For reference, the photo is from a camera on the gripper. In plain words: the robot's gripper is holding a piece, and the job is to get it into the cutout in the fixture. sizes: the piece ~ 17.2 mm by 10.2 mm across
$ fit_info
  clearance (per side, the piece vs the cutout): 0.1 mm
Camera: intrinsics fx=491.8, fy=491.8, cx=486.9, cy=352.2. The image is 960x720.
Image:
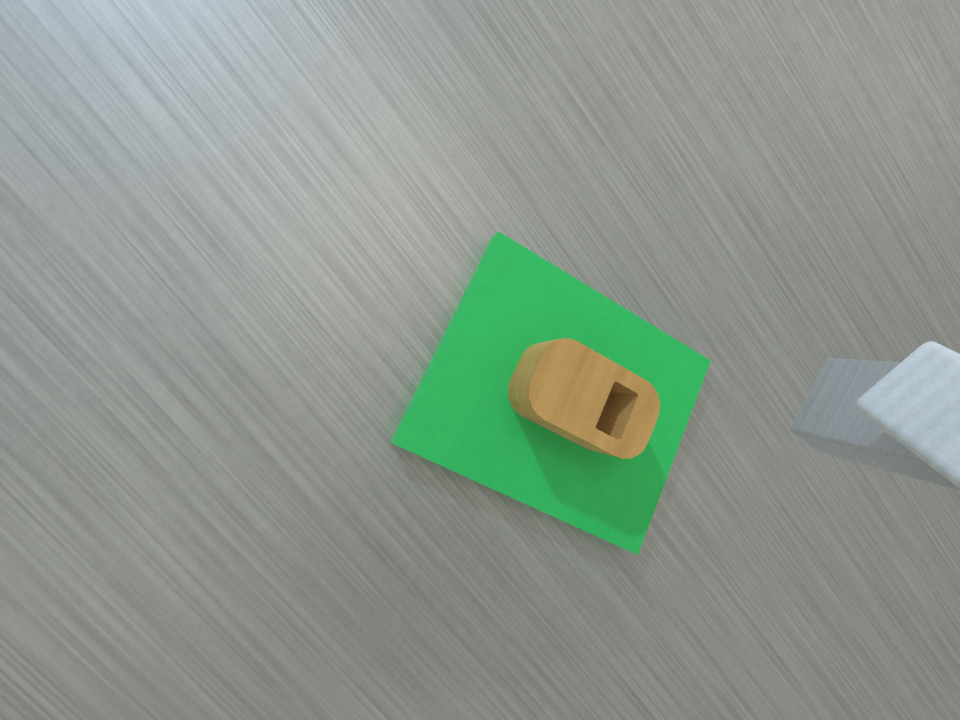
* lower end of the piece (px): [823, 405]
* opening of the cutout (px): [617, 410]
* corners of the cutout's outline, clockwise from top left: [614, 380], [638, 394], [620, 441], [595, 428]
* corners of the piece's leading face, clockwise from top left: [826, 356], [858, 381], [821, 454], [787, 429]
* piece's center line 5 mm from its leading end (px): [847, 409]
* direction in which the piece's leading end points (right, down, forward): [-0.25, -0.05, 0.97]
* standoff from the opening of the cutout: 70 mm
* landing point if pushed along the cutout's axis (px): [625, 396]
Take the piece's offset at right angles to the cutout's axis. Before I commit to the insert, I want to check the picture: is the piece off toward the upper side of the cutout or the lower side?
It's off toward the upper side in the picture.
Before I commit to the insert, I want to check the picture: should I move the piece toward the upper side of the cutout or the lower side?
Move it toward the lower side in the picture.
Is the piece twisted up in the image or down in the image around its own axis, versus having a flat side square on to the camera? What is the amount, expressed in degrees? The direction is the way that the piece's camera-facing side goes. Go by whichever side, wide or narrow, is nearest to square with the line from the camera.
up, 22°
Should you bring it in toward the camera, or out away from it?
In toward the camera
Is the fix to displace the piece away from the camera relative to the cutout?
No
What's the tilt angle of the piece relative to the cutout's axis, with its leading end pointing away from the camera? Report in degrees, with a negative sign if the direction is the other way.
3
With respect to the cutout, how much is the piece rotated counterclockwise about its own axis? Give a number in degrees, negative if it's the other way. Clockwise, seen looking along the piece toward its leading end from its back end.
-4
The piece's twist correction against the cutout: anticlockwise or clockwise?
The twist correction is anticlockwise.
